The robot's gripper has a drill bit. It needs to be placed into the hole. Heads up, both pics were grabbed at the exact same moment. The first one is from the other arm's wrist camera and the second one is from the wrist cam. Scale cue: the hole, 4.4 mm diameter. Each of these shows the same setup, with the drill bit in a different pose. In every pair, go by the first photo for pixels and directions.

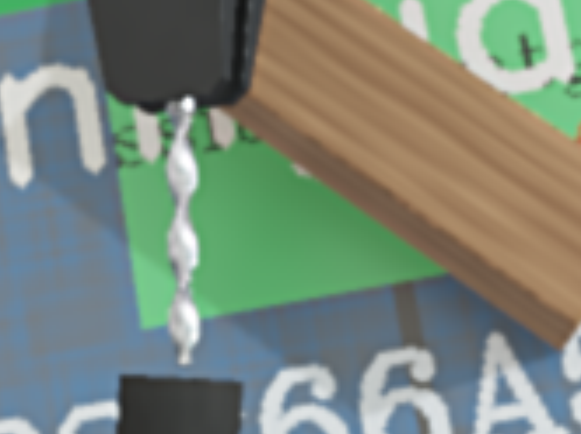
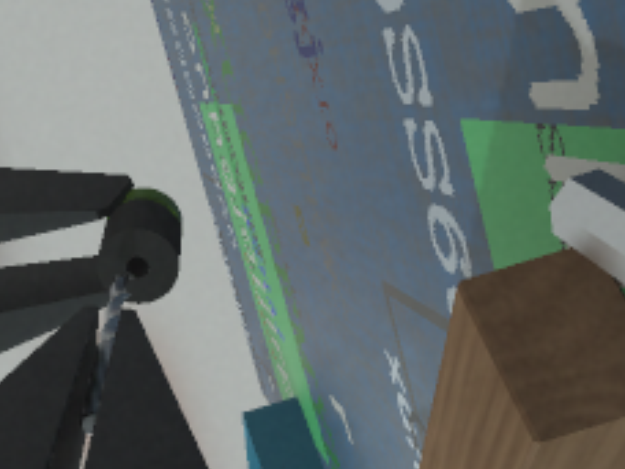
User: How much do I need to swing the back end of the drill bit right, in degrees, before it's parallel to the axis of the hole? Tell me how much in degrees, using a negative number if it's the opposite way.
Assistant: 3.9
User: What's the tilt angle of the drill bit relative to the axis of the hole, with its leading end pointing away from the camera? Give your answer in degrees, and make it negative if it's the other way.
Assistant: -1.9

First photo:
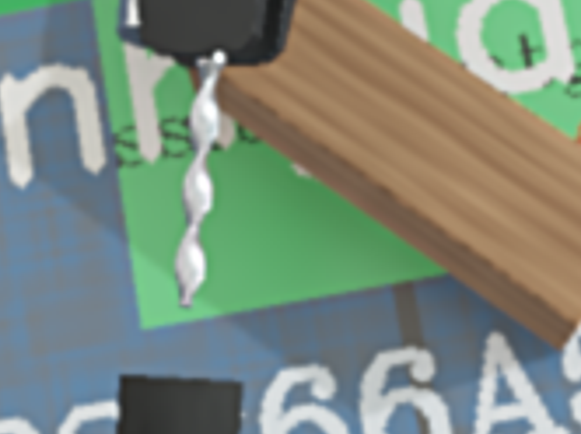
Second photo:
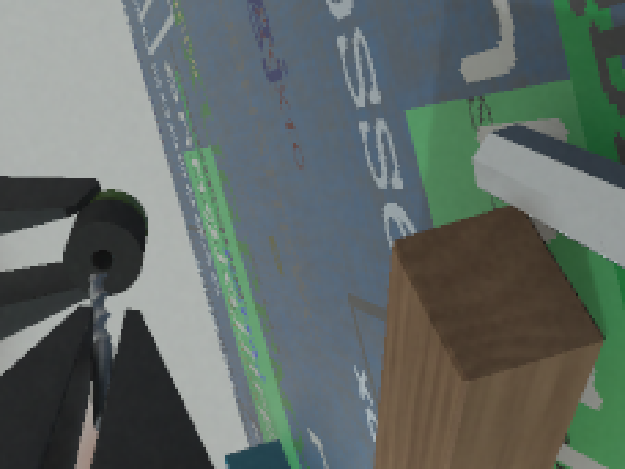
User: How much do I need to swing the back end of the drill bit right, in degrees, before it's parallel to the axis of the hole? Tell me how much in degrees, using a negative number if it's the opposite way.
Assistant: -2.7
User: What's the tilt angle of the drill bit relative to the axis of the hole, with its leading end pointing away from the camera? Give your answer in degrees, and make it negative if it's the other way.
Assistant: -6.4

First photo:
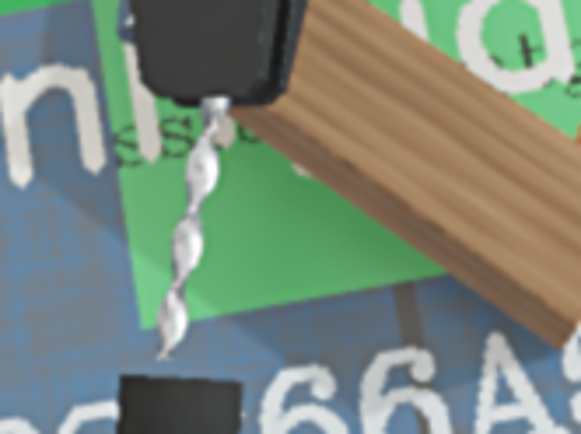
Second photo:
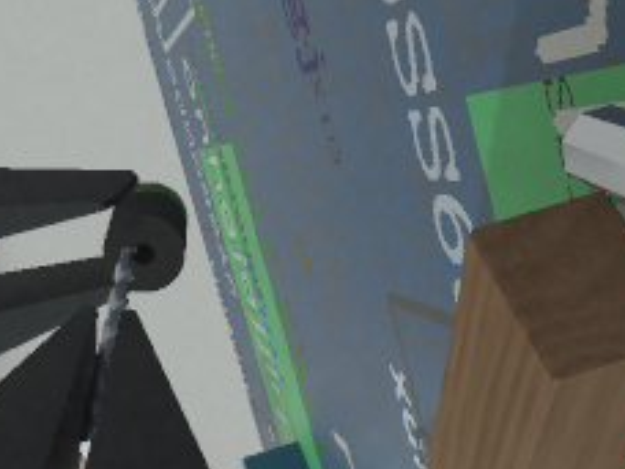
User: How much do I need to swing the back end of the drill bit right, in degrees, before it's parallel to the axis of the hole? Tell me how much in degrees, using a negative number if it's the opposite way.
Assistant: -8.4
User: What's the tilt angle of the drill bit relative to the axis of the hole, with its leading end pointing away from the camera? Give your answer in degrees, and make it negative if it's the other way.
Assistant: 5.8

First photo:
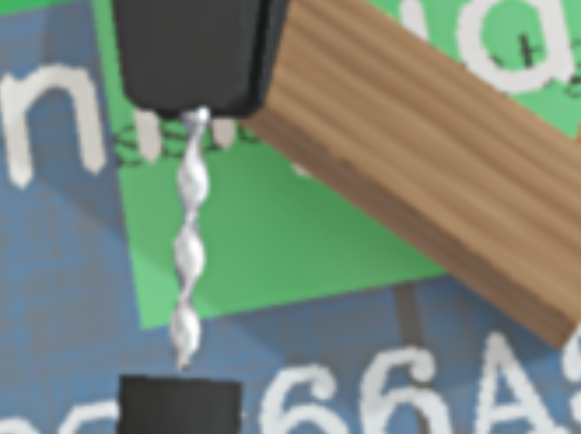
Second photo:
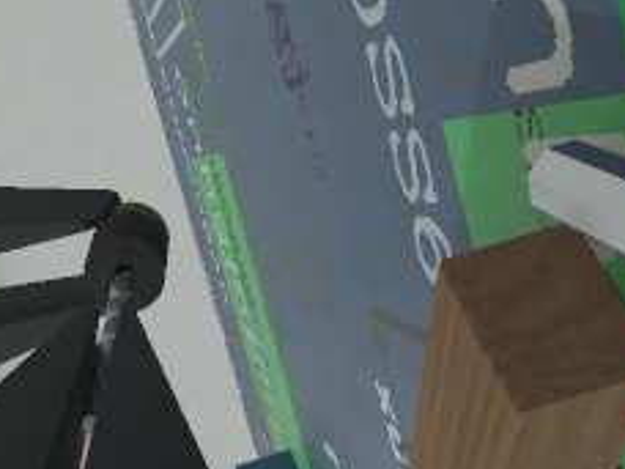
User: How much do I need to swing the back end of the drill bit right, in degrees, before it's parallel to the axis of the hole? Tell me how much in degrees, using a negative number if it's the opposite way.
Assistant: 0.0
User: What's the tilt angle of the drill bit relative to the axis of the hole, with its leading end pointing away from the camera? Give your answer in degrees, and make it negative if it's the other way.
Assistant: 0.0

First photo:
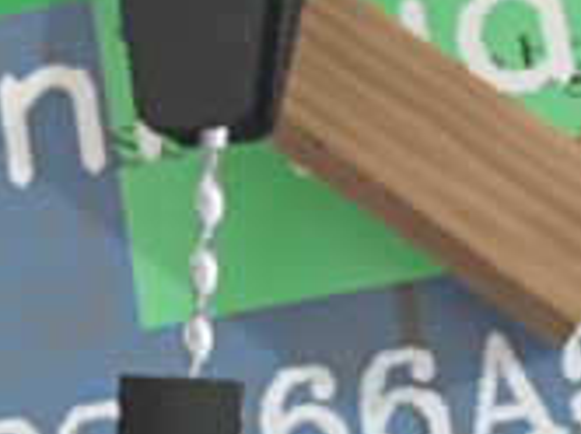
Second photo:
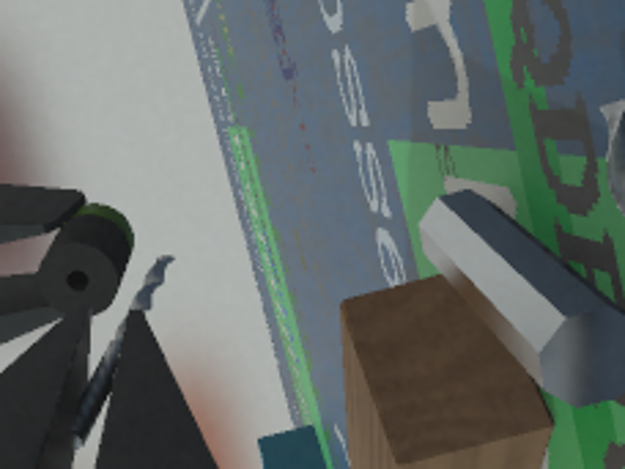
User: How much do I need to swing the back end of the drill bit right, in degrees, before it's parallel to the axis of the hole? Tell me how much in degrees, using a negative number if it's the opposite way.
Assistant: -1.5
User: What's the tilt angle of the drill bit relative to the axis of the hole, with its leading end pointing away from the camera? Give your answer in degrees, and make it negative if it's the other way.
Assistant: 8.4
